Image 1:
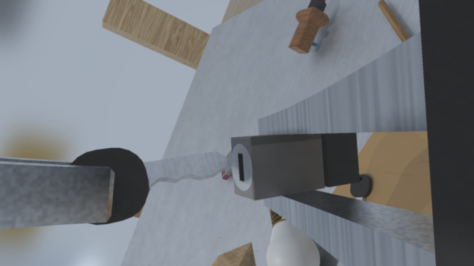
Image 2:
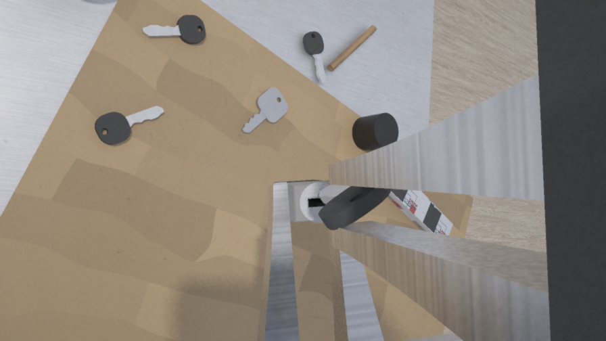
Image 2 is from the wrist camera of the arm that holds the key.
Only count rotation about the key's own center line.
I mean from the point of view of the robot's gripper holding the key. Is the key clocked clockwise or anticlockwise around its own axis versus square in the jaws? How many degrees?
anticlockwise, 30.9°

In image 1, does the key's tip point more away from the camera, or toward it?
away
